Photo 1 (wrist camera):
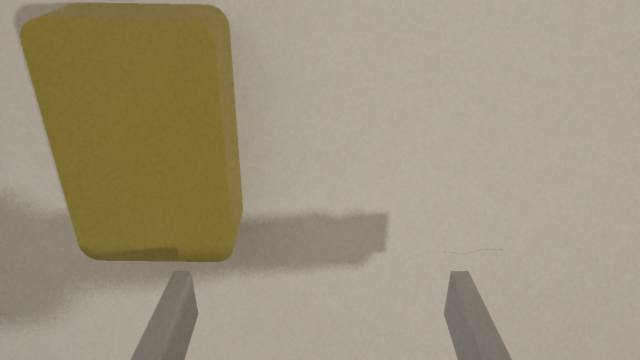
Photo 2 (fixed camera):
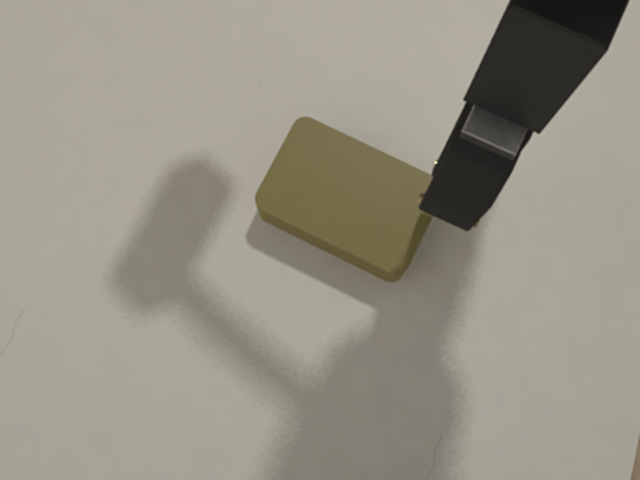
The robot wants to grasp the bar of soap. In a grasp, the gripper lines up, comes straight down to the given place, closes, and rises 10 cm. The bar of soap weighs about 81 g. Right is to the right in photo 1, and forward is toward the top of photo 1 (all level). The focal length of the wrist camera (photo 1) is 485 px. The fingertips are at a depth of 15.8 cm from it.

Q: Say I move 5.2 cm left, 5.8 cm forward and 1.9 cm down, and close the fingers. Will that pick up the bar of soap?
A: Yes.
